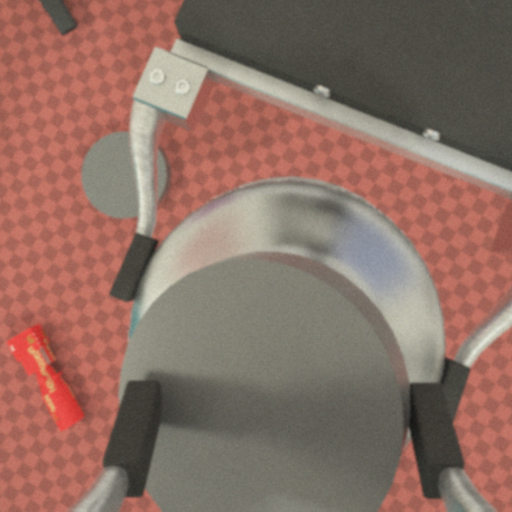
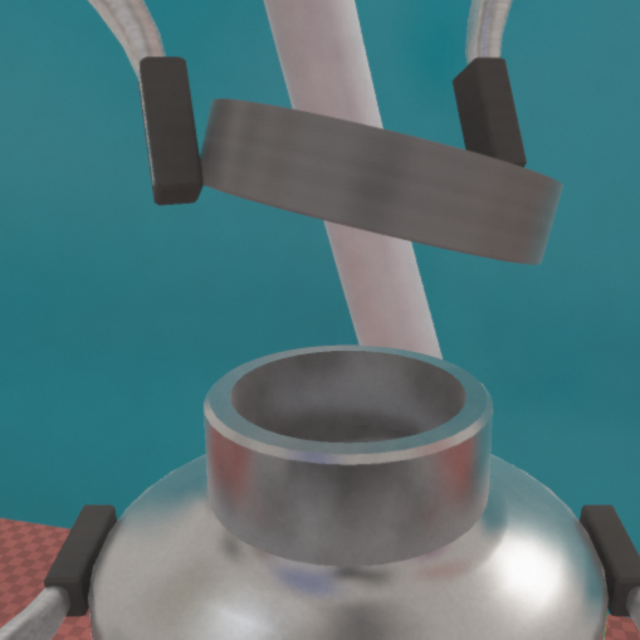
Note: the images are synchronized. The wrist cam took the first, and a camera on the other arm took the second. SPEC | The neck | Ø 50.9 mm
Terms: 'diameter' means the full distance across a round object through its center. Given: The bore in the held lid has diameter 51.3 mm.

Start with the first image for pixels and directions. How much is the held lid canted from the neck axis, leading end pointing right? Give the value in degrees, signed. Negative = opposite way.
+14

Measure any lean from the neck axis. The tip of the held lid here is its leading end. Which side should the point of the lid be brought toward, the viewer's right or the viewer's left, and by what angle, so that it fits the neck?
The viewer's left, 14°

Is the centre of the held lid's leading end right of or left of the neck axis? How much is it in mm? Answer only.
left, 1.6 mm

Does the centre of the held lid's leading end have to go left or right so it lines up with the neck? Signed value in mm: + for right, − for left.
+1.6

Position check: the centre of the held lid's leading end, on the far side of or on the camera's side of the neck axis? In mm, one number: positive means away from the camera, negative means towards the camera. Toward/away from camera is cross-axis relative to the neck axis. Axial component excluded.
-6.6

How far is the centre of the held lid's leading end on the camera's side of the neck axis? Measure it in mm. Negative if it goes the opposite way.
+6.6
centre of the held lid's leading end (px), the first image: [272, 389]
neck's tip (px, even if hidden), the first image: [282, 373]
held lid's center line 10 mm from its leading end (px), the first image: [256, 406]
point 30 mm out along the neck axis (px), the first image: [276, 420]
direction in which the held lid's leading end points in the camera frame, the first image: [0.27, 0.03, 0.96]
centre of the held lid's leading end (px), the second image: [367, 220]
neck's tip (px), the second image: [348, 388]
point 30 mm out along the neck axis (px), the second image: [348, 222]
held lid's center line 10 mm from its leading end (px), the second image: [383, 158]
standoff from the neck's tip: 31.2 mm
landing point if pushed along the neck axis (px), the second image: [366, 402]
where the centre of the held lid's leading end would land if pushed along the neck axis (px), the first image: [279, 345]
